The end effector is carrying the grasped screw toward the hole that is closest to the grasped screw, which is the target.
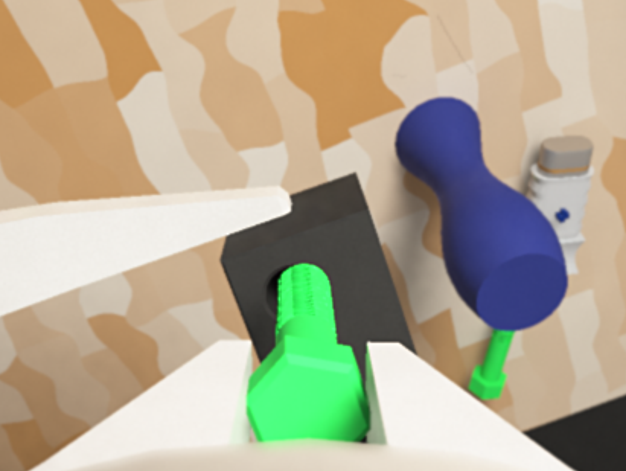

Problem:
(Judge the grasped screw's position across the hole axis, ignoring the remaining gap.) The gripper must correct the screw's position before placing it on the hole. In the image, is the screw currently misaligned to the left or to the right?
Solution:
To the right
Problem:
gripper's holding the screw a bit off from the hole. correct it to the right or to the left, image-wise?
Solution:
to the left
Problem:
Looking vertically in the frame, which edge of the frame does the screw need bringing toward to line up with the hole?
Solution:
The bottom edge
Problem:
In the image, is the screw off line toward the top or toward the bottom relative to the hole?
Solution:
Toward the top
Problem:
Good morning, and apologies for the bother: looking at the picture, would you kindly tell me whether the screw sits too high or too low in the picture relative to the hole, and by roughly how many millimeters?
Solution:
Too high, by 6.1 mm
